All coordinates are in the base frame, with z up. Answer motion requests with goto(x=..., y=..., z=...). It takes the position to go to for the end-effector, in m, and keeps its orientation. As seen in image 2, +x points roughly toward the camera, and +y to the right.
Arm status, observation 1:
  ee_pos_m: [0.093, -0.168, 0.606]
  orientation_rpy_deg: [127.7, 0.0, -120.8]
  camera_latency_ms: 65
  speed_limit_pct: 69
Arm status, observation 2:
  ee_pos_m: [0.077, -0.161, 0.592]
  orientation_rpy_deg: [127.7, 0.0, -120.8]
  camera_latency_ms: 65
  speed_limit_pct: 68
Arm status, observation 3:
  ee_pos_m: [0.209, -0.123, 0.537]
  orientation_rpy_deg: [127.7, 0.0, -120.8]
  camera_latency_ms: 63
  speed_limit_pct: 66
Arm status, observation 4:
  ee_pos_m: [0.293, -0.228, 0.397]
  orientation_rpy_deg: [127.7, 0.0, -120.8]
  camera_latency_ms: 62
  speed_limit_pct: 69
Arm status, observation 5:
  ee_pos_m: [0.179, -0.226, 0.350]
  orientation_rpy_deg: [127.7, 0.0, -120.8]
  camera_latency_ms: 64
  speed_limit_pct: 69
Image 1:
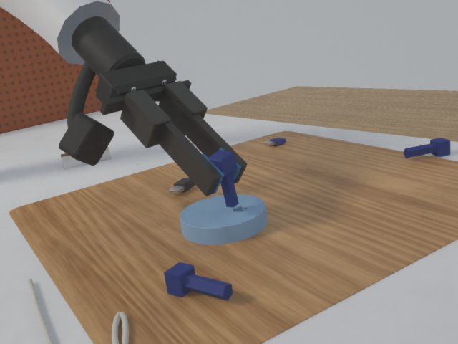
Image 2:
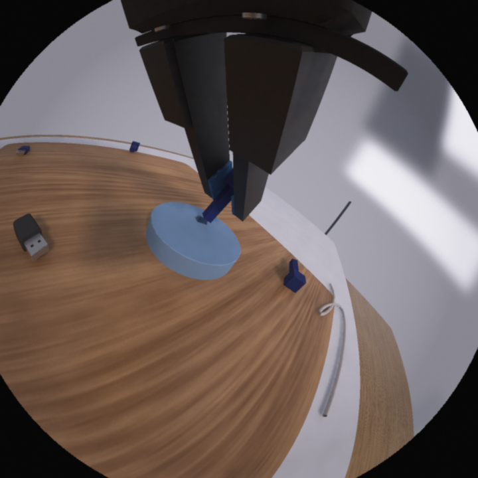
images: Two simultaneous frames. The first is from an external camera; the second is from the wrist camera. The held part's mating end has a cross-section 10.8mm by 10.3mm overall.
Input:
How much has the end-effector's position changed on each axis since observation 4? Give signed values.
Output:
[-0.114, 0.002, -0.047]
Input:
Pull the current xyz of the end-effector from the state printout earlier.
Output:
[0.179, -0.226, 0.350]
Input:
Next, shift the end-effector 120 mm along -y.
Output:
goto(x=0.179, y=-0.346, z=0.350)
